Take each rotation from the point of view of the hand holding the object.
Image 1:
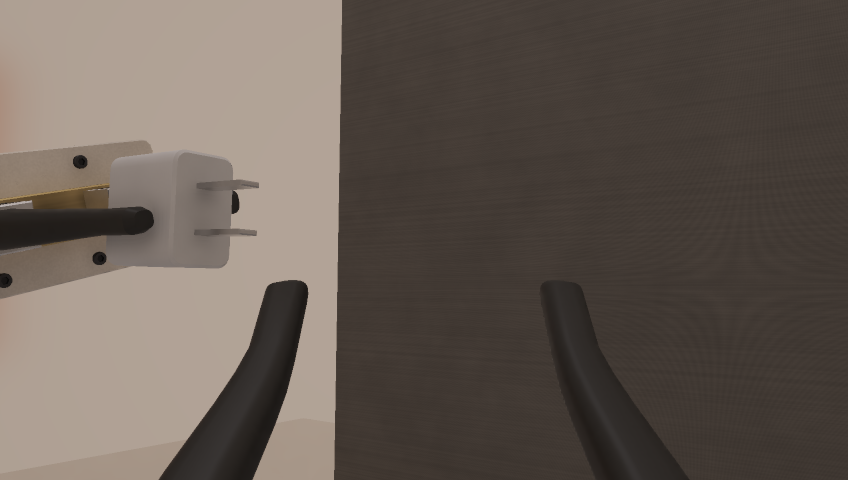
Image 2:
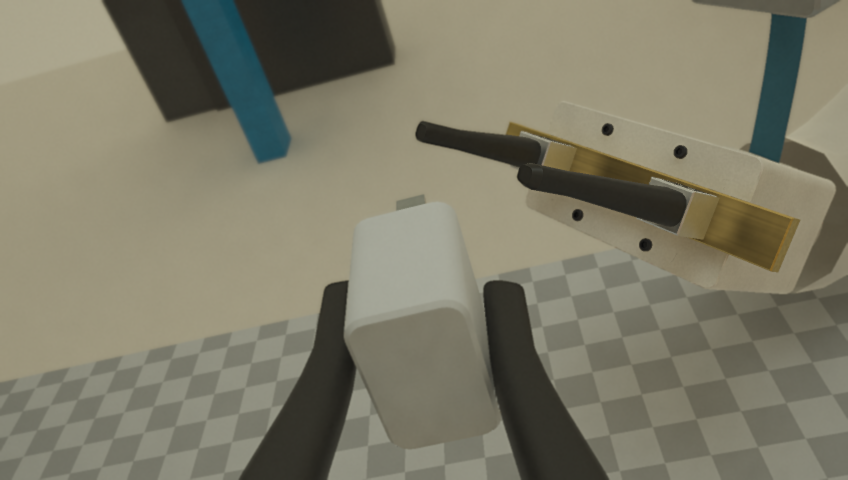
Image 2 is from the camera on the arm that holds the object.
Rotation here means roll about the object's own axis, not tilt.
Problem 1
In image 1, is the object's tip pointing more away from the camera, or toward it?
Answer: Toward
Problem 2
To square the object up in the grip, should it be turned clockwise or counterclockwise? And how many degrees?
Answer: Clockwise, 15°
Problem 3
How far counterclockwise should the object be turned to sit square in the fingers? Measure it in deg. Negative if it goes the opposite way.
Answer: -15
